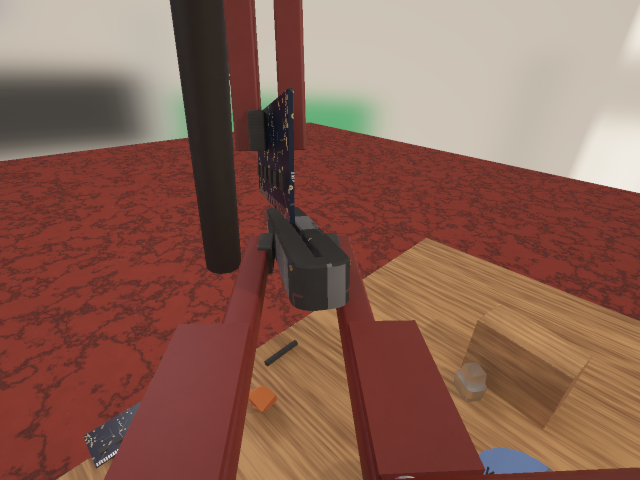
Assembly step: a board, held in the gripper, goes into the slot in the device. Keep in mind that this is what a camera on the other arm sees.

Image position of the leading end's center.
(272, 203)

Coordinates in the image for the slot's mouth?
(297, 228)

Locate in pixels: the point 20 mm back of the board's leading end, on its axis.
(271, 158)

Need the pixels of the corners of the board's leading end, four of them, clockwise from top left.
(259, 192), (262, 192), (293, 222), (288, 222)

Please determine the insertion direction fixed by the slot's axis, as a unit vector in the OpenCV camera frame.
[0.02, 0.96, 0.27]

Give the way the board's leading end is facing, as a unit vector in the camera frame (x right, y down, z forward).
[-0.01, 0.96, 0.26]

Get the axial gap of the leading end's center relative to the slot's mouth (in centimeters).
1.2

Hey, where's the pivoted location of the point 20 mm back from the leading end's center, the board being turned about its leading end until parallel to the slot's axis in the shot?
(269, 158)

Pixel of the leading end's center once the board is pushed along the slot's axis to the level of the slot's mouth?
(273, 230)

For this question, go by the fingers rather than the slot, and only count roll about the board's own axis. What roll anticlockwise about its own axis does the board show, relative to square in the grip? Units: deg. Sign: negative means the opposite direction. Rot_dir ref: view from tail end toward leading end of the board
12

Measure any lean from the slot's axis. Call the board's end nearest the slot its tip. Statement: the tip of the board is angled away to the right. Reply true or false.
false

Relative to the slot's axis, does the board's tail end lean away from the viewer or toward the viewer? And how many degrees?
0°

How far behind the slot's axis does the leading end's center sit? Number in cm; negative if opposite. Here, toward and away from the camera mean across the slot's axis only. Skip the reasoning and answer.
-0.2

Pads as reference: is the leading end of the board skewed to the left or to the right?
left

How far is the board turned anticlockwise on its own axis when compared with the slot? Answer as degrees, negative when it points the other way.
3
